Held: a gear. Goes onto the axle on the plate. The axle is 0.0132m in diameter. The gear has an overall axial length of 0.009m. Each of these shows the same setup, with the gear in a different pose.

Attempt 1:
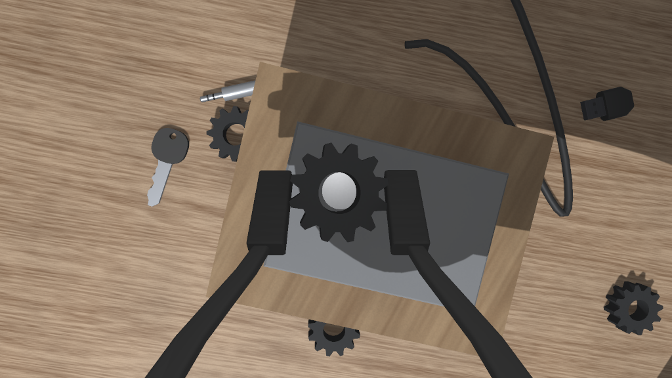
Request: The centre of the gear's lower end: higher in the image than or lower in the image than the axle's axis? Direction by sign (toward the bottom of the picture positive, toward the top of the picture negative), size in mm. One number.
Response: 0
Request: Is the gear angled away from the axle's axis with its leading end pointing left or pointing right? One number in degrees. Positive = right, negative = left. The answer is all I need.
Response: -3

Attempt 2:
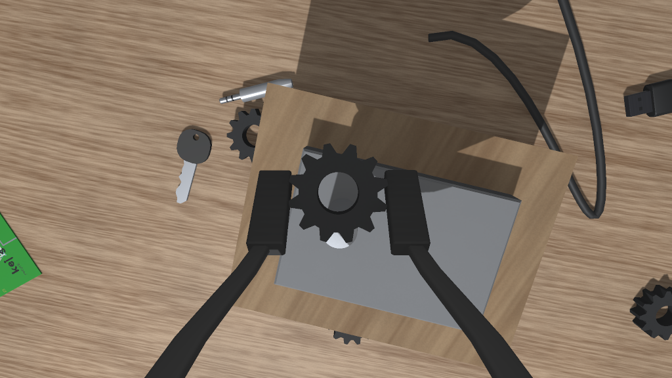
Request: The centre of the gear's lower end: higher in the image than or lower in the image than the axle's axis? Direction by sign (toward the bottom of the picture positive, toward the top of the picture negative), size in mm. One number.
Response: -15
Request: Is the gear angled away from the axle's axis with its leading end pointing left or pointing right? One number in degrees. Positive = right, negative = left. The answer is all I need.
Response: -3

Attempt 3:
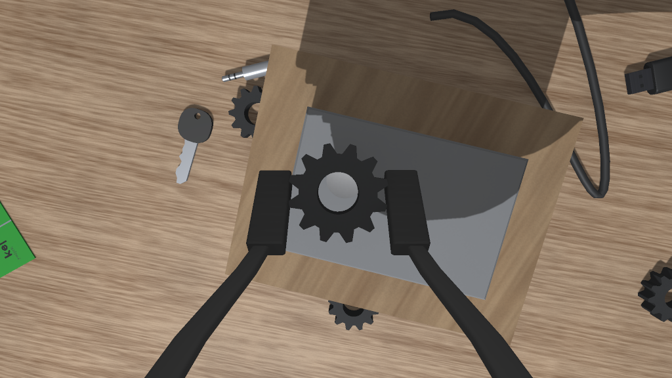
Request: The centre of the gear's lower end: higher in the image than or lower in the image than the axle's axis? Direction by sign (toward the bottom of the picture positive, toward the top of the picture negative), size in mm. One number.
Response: 4
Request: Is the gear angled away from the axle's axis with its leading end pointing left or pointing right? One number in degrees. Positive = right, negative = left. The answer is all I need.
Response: -3

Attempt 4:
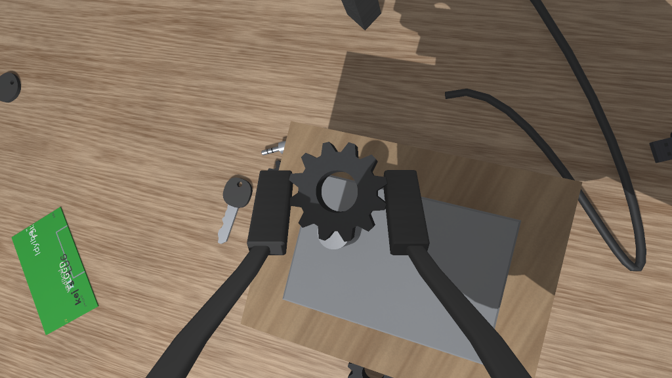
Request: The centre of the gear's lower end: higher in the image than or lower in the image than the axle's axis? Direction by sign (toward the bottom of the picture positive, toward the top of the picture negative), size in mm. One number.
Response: -15
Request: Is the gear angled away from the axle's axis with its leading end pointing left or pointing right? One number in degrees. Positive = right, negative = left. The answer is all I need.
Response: -4

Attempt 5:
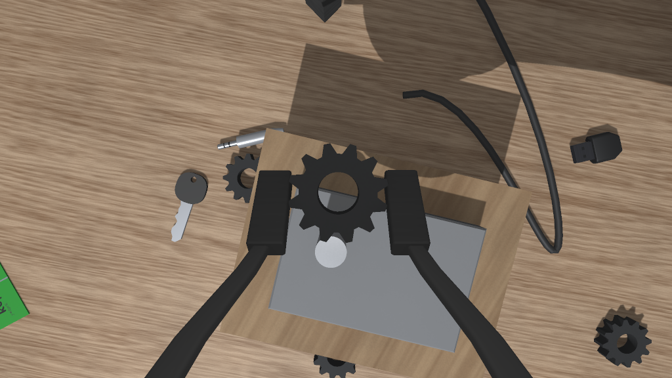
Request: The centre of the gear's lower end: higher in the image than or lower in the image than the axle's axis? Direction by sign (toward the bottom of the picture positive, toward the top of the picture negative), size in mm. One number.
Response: -26
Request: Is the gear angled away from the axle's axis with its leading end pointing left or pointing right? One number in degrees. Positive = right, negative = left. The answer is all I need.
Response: 0

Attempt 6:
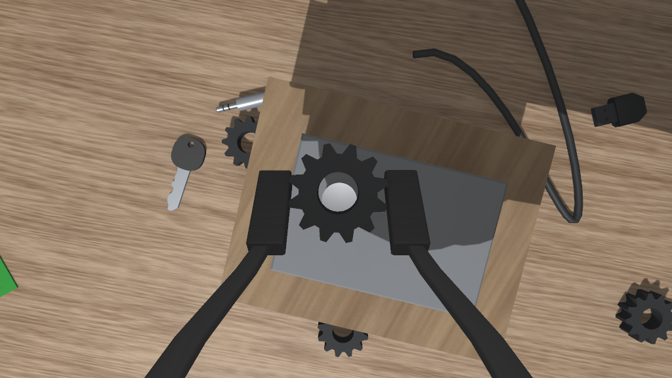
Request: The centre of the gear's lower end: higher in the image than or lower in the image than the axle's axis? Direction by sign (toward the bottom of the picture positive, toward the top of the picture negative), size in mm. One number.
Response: -4
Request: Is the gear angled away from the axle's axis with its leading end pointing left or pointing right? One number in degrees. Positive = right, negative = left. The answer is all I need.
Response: 0

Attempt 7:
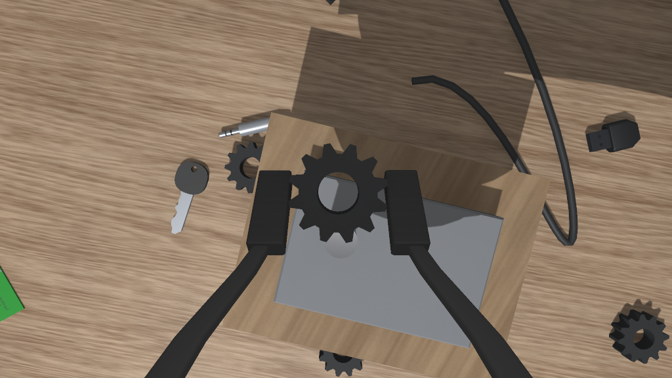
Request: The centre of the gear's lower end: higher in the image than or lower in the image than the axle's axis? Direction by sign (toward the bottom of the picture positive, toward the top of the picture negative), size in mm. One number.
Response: -20
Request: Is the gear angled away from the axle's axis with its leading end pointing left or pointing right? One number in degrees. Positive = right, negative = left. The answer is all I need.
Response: 0

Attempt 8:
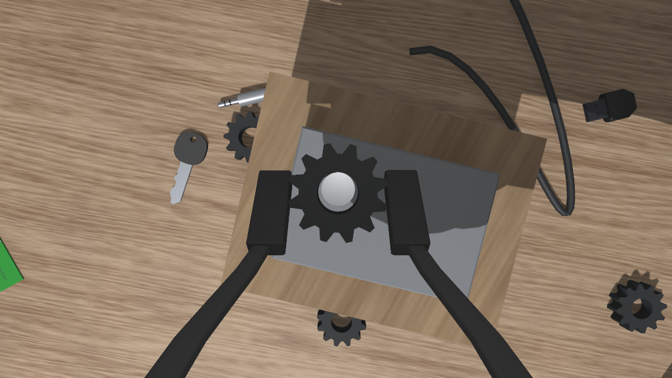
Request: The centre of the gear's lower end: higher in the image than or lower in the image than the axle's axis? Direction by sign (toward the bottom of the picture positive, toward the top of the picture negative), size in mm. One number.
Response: 0
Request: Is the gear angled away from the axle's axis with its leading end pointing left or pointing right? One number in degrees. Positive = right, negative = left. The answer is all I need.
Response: 0
